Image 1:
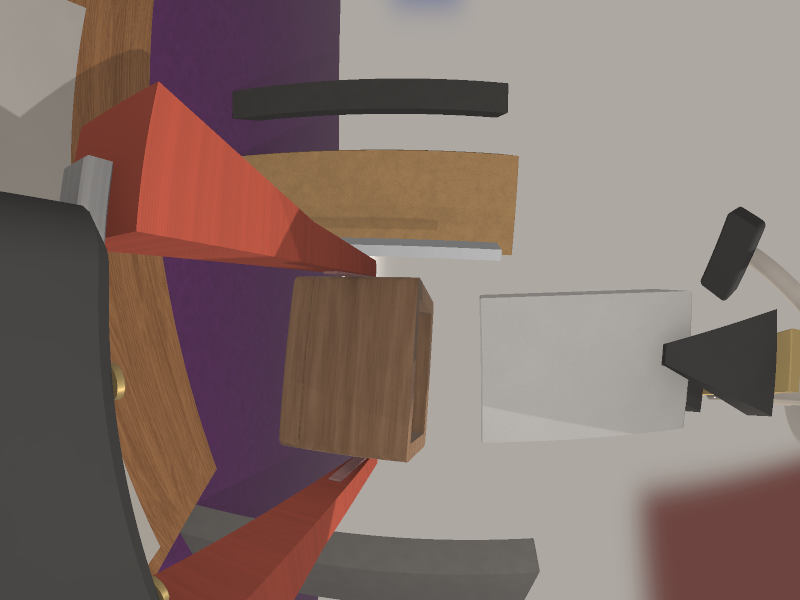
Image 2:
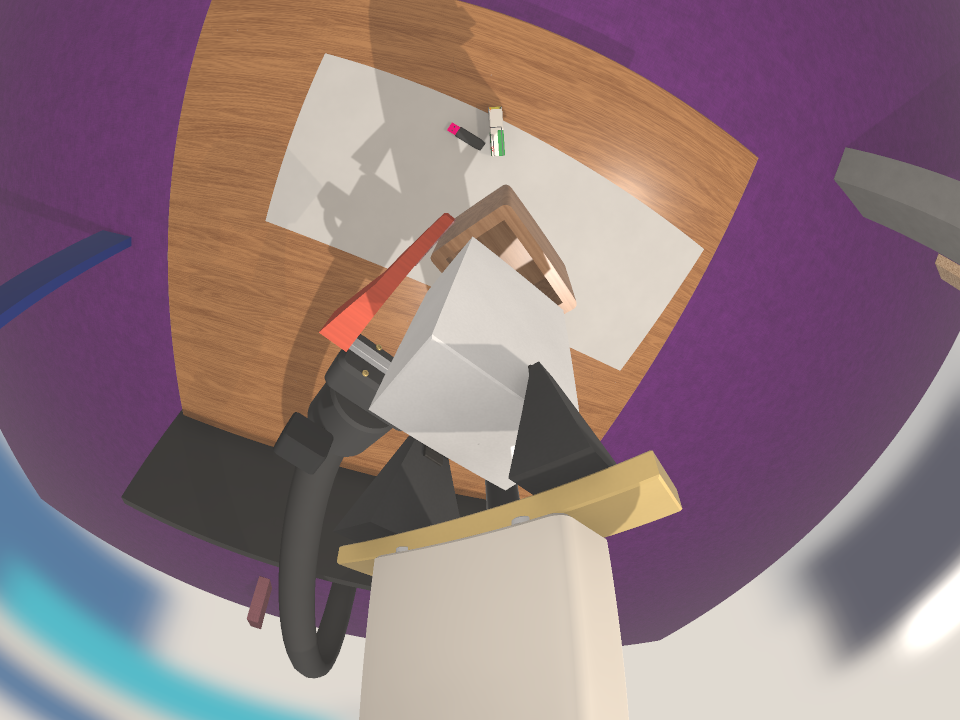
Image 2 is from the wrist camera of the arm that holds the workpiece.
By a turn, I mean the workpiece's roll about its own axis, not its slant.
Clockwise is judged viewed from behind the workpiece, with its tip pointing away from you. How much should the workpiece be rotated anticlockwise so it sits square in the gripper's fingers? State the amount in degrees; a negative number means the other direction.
-15
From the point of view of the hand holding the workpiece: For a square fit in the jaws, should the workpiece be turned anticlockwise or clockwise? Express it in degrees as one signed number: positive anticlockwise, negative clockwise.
-15
